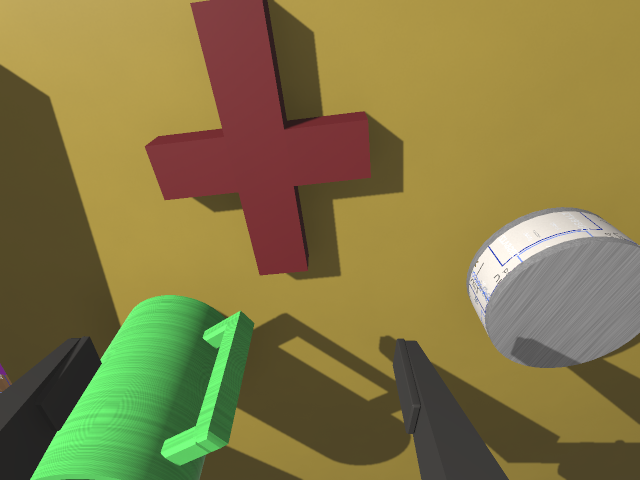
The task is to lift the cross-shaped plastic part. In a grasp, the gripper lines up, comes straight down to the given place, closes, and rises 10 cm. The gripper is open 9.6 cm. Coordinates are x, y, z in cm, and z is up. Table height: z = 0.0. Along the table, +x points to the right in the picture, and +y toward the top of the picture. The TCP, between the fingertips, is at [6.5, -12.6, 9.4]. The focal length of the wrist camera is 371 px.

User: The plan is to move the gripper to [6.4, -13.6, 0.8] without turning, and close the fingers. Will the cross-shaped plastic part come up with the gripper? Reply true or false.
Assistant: true

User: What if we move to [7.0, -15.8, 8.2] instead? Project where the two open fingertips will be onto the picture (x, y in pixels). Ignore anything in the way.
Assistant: [151, 382] and [394, 384]

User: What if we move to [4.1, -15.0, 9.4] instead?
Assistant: [51, 395] and [320, 397]
